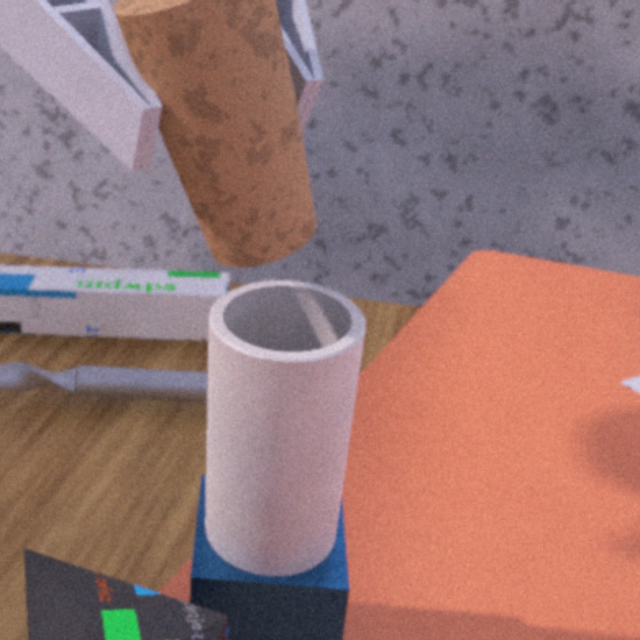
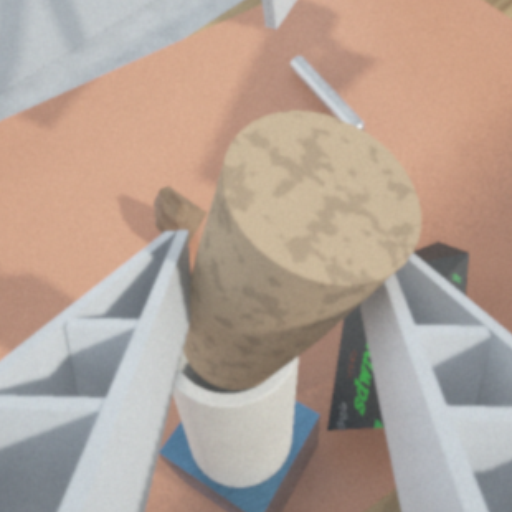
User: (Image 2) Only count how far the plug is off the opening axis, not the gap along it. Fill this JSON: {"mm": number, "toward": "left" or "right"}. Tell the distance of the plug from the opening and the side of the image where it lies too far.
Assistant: {"mm": 0.8, "toward": "right"}

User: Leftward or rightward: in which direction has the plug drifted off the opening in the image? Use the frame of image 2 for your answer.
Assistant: Rightward

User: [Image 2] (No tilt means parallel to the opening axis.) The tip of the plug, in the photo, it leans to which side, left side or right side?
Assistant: left

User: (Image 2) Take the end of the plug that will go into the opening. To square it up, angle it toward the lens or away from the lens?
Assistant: Toward the lens

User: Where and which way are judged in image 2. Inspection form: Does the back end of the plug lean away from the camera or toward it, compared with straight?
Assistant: The back end leans 9° toward the camera.

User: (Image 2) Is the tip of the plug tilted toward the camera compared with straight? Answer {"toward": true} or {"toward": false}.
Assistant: {"toward": false}

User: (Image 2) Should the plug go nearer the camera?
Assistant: No

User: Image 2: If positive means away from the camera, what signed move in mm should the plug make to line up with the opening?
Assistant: +6.7 mm
